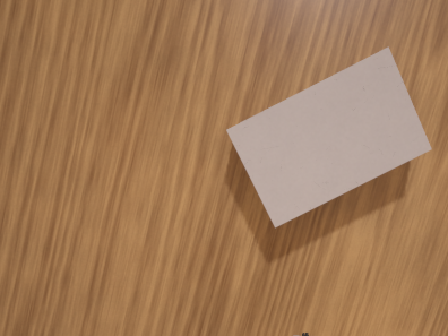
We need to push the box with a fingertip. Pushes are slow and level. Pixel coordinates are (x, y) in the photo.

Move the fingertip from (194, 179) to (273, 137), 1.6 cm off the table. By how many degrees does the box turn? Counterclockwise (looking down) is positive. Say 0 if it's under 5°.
-12
